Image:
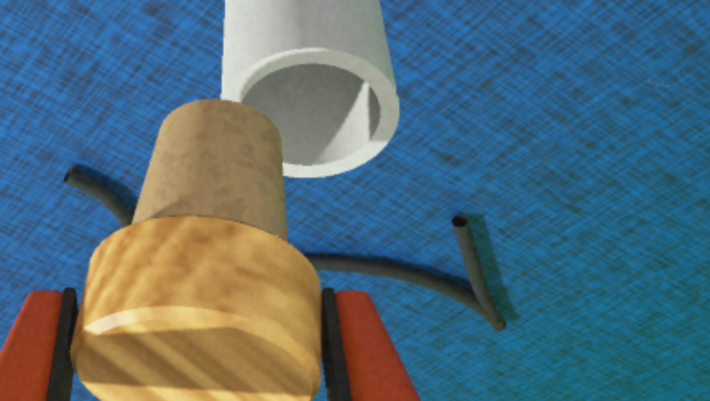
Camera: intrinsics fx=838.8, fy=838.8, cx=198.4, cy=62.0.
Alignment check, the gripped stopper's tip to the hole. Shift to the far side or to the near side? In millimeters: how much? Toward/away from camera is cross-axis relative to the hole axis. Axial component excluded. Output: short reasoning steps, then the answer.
Tip at (219, 141), hole at (309, 117)
Gap along the axis ≈ 8.5 mm
Pushed straight in, it lands at (221, 103)
Its miss has a component of 15.0 px to the near side
Scale that way ≈ 4.56 px/mm
Offset = 15.0 / 4.56 = 3.3 mm
=> 3.3 mm to the far side
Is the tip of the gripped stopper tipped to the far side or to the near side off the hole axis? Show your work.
If it were straight, the gripped stopper would be seen about 45° from end-on
It's seen about 49° from end-on
Its back end leans 49 - 45 = 4° to the far side, so its tip points to the near side
=> Near side
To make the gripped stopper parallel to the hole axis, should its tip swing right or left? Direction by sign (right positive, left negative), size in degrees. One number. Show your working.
Tip at (219, 141)
30 mm back along its center line: (199, 320)
If it were straight, that would be at (212, 312)
The difference has a component of 13.5 px left
At about 7.95 px/mm, that's 13.5 / 7.95 = 1.7 mm
Its back end leans asin(1.7 / 30) = 3° that way, so its tip points right
=> -3
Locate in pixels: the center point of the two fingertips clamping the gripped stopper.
(198, 305)
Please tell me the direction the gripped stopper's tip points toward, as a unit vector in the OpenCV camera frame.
[0.10, -0.69, 0.72]
